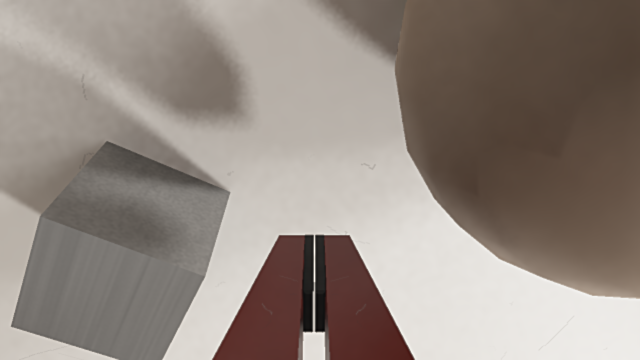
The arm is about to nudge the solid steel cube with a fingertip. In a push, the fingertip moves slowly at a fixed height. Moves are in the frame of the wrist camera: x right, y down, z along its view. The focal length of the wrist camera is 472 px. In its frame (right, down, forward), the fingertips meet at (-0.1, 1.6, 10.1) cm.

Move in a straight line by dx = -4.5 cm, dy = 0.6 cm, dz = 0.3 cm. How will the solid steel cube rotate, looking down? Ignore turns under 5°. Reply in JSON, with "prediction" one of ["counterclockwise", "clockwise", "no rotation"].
{"prediction": "counterclockwise"}

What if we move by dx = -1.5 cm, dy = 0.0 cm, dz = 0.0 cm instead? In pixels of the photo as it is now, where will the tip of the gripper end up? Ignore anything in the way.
(244, 253)

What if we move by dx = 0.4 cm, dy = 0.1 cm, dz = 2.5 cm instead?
(331, 240)

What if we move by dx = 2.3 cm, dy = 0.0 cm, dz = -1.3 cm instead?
(437, 263)

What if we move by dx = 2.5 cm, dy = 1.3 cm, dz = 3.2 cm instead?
(403, 280)

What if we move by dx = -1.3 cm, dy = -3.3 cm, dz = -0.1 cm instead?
(251, 99)
